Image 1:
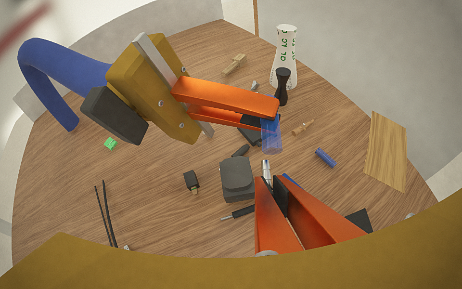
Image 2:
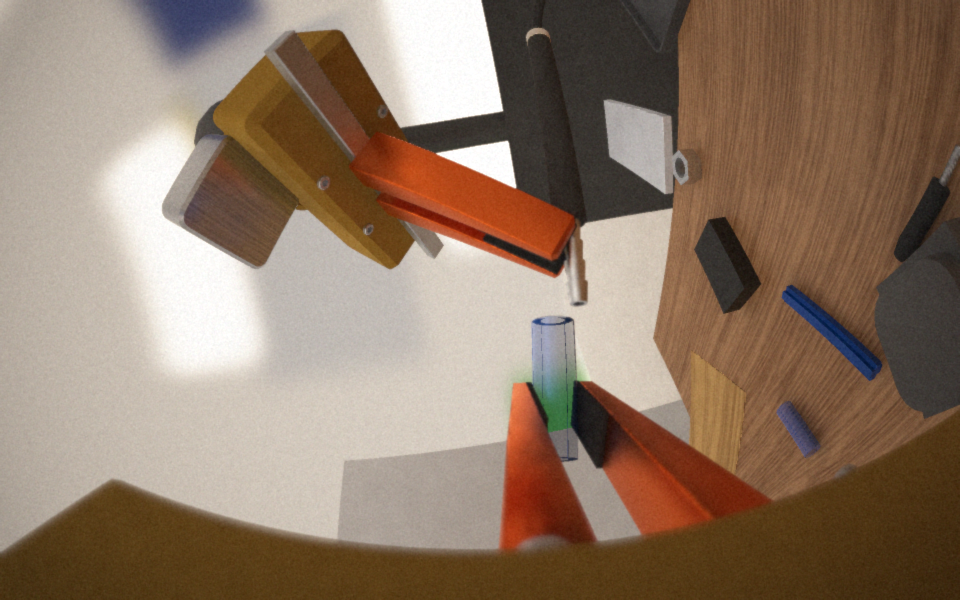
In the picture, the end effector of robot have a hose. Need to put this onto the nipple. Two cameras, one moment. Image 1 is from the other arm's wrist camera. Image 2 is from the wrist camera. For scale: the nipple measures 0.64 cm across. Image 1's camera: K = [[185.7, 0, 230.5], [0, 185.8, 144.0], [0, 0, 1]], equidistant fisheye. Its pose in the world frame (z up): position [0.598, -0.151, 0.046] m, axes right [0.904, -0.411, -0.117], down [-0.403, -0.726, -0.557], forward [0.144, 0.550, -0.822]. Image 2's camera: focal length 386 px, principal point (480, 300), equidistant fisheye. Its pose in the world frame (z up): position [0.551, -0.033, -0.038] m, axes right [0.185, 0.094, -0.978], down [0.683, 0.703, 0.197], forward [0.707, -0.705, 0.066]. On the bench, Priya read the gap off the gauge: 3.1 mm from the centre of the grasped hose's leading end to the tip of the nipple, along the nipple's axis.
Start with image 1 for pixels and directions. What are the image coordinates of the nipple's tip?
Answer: (264, 160)
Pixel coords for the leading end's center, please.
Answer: (272, 151)
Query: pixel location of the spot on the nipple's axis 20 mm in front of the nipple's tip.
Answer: (261, 133)
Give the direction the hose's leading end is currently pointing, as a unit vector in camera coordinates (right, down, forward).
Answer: [-0.01, 0.91, -0.40]
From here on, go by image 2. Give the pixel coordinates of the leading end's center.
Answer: (552, 320)
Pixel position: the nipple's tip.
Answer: (578, 303)
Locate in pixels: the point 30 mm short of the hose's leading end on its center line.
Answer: (555, 427)
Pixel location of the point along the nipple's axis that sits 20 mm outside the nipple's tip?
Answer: (584, 375)
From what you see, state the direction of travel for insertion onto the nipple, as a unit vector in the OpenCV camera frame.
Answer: [0.00, -0.94, 0.35]
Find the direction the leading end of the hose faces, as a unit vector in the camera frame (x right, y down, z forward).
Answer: [0.01, -0.95, 0.30]
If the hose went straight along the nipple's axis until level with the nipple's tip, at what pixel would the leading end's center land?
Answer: (552, 310)
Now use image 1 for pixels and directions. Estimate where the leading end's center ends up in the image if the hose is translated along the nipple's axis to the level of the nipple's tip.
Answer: (273, 156)
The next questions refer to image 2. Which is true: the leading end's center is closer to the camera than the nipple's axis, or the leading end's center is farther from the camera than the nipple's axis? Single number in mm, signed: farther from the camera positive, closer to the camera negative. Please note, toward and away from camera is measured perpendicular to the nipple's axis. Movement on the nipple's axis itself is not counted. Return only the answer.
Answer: 4
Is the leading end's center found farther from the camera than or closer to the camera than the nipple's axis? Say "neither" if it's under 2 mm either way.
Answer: farther
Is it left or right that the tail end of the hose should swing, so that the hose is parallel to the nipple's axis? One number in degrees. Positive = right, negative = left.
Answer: 1
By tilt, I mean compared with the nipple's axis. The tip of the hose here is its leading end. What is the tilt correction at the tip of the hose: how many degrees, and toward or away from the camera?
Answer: 3° away from the camera
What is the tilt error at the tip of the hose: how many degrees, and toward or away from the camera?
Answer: 3° toward the camera
